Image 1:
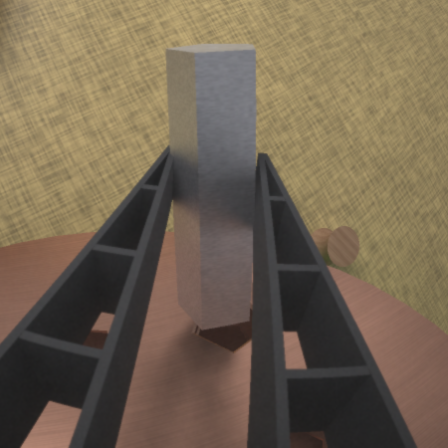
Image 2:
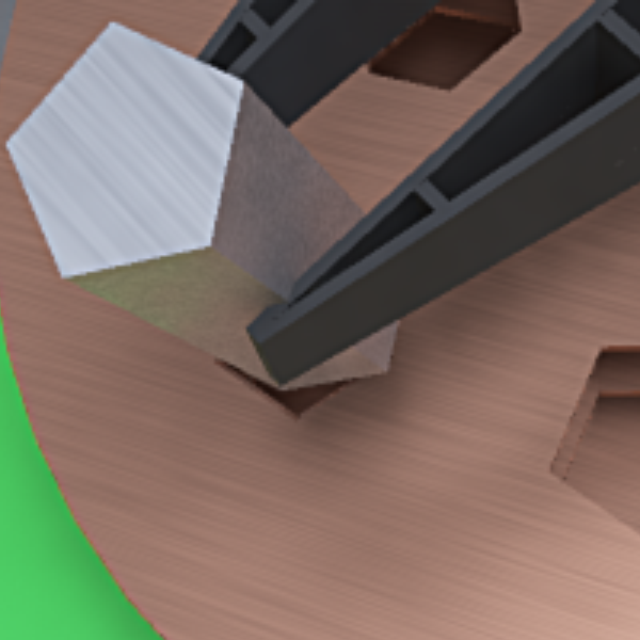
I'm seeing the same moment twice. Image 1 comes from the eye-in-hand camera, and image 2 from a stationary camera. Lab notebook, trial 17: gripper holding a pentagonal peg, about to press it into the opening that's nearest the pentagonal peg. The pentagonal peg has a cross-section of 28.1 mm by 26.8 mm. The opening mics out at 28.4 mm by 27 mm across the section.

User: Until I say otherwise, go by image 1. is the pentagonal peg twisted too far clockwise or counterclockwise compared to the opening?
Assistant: clockwise
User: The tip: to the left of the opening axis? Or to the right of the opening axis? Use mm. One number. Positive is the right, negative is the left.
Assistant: -5.5
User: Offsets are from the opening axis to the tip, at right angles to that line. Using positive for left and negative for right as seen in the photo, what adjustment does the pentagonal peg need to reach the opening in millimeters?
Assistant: -5.5 mm
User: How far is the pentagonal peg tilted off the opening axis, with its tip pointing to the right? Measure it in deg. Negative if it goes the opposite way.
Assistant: 7
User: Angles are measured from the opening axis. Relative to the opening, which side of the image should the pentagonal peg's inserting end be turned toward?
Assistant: Left
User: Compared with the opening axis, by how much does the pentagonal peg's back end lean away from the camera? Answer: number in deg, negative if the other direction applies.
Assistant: 11
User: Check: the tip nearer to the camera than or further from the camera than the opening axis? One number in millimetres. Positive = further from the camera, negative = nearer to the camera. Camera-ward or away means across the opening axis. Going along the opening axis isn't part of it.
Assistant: -3.6
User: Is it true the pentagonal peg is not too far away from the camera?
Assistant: Yes
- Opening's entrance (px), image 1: (228, 321)
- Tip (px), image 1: (217, 305)
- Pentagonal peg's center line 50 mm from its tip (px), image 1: (217, 190)
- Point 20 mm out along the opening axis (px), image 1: (234, 292)
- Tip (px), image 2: (327, 308)
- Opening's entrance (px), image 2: (303, 331)
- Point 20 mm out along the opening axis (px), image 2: (284, 285)
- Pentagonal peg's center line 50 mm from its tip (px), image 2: (241, 243)
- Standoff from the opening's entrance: 14.6 mm
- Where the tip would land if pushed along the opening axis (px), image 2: (339, 342)
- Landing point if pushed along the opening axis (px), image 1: (213, 326)
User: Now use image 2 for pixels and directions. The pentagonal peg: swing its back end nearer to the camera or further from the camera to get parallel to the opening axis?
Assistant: Further
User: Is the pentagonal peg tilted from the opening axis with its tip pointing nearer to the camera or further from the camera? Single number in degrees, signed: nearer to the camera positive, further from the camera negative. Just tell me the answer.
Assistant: -9
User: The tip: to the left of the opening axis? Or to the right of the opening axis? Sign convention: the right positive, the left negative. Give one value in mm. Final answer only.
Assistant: 4.9
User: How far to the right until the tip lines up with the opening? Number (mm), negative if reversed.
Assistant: -4.9
